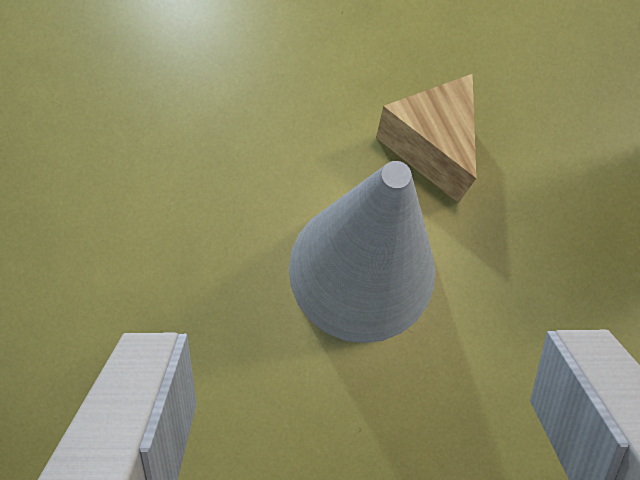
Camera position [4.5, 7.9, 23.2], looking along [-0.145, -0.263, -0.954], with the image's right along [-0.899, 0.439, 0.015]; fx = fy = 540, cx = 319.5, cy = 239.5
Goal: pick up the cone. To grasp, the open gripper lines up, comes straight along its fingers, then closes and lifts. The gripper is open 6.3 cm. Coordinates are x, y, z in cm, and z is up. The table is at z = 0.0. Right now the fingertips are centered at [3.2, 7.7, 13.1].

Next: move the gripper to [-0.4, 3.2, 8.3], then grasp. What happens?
It's held firmly, and lifts cleanly.

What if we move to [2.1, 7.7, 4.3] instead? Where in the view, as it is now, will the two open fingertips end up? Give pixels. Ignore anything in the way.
[279, 371] and [464, 370]
